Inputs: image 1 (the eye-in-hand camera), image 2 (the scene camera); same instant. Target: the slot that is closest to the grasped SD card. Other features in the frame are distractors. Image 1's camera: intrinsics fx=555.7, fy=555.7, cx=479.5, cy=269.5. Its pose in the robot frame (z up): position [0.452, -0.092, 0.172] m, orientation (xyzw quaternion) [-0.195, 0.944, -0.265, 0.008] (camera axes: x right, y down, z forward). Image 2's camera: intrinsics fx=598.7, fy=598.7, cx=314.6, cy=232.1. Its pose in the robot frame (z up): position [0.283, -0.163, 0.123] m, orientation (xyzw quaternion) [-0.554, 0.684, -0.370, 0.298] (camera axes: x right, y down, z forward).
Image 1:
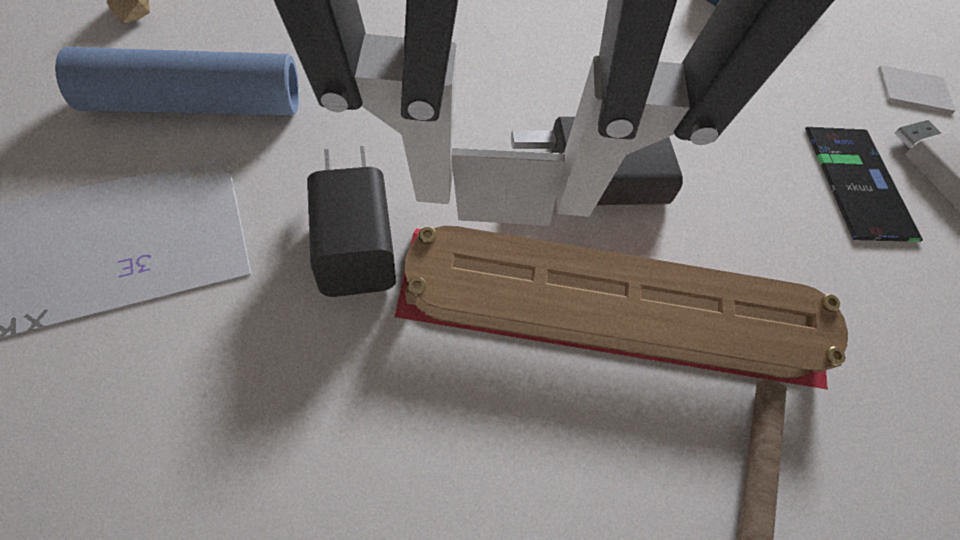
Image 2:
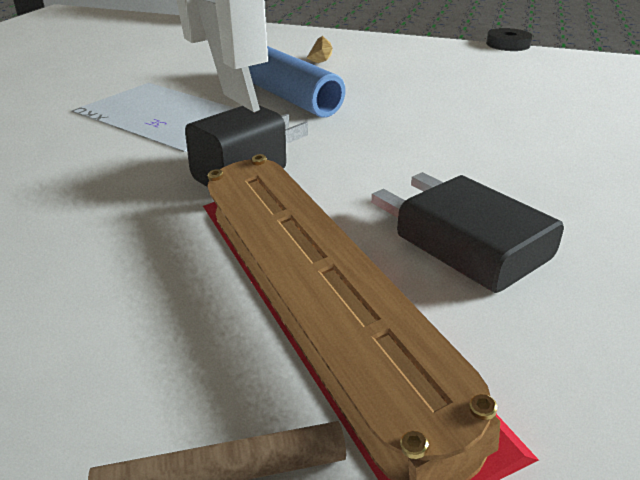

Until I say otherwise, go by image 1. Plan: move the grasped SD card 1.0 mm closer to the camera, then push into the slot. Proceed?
Not yet. That move goes the wrong way. Swing the grasped SD card's rear end 4° right and 2° farther from the camera, pivoting on its leading end. Turn it 5° clockwise, as seen from its rear end. Move the grasped SD card 1.0 mm farther from the camera. Then push it straight in.
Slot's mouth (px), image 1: (493, 267)
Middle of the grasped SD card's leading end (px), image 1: (503, 219)
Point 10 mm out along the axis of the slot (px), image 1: (496, 255)
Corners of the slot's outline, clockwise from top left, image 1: (454, 255), (533, 268), (531, 279), (452, 266)
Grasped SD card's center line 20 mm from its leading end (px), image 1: (506, 182)
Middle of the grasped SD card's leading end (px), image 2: (241, 102)
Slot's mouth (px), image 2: (264, 193)
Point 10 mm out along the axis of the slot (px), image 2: (259, 170)
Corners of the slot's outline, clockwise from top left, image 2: (246, 180), (256, 176), (283, 208), (273, 212)
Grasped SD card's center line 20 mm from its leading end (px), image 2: (223, 40)
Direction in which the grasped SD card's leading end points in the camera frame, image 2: [0.20, 0.81, 0.55]
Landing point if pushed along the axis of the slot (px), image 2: (261, 194)
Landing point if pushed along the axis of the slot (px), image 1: (492, 270)
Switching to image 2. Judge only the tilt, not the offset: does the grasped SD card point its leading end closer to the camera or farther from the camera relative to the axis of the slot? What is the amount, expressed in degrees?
3° closer
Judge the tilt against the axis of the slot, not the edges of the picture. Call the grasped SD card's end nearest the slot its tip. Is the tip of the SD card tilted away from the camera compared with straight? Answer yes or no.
no
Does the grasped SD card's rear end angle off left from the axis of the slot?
Yes
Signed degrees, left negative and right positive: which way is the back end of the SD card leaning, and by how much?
-3°
